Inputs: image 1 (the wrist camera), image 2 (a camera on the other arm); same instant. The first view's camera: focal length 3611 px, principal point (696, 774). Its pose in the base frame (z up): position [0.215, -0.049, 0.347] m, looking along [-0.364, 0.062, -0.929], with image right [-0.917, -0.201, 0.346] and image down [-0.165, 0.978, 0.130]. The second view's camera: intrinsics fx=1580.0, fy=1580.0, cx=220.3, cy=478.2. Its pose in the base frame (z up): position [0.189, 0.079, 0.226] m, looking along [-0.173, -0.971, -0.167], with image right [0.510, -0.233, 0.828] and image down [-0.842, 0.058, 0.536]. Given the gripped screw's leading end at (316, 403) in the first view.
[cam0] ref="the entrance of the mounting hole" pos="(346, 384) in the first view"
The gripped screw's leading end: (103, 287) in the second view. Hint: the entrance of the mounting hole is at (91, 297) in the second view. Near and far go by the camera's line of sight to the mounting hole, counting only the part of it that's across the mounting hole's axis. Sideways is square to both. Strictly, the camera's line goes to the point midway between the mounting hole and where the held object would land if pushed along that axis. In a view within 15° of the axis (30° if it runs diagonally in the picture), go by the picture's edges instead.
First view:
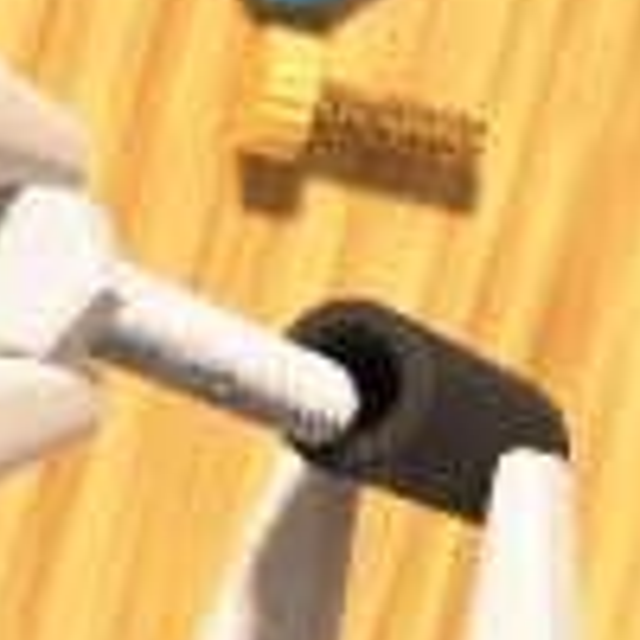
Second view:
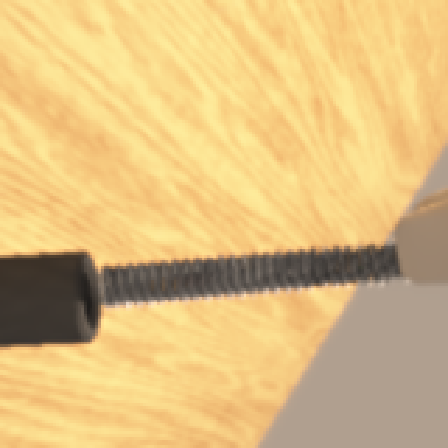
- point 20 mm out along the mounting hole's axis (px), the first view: (194, 316)
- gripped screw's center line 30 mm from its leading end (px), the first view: (39, 279)
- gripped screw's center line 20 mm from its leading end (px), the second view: (335, 266)
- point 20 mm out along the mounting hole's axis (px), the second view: (319, 285)
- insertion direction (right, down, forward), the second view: [-0.98, 0.03, 0.19]
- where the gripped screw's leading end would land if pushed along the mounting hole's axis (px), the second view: (86, 288)
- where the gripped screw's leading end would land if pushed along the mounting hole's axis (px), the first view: (326, 407)
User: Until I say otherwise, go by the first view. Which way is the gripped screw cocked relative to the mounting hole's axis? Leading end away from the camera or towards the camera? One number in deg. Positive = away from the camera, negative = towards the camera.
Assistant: -2
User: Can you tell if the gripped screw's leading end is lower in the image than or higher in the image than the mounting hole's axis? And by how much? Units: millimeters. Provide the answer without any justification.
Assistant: lower, 1 mm
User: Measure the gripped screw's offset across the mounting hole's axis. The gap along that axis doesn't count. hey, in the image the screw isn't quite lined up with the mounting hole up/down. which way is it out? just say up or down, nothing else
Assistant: down
